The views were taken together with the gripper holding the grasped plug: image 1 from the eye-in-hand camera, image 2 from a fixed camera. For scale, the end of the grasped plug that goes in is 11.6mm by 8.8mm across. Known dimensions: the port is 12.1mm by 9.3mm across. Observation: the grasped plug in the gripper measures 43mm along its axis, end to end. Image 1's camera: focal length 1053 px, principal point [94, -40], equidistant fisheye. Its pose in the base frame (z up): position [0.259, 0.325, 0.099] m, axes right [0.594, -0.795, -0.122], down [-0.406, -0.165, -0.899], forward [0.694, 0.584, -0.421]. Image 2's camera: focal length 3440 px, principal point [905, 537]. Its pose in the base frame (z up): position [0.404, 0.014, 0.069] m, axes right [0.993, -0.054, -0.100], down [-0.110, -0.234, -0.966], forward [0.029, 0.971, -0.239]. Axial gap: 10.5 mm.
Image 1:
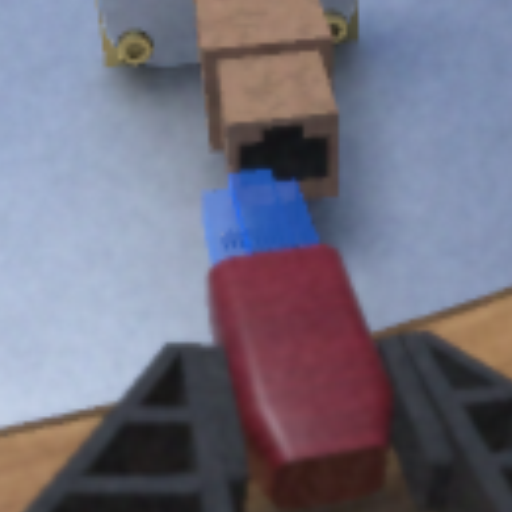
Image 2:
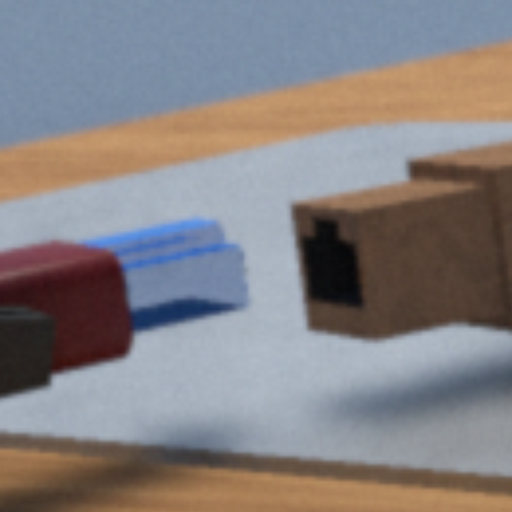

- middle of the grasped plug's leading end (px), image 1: [249, 205]
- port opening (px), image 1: [284, 161]
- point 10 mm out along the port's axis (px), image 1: [293, 208]
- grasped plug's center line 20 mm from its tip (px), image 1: [282, 316]
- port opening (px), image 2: [332, 271]
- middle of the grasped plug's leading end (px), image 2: [217, 271]
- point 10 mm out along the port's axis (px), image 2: [248, 289]
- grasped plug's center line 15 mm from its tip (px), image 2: [93, 298]
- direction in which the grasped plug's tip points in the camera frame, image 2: [0.72, -0.24, 0.65]
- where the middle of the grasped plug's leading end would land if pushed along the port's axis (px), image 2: [304, 253]
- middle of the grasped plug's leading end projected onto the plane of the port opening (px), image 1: [241, 155]
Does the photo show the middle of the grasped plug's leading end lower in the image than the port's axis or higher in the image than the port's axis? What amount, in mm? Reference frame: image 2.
2.5 mm higher
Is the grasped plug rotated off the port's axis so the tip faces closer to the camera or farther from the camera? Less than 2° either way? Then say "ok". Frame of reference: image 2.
farther
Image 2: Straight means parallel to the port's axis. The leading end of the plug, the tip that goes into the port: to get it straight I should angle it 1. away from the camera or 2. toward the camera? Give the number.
2
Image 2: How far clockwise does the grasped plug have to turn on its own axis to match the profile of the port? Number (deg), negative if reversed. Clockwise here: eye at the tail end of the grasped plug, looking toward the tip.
-2
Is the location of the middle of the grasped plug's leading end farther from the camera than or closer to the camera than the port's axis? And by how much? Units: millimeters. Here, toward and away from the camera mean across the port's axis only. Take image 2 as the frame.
5.3 mm farther
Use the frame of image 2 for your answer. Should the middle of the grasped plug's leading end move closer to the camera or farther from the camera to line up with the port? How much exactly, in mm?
5.3 mm closer
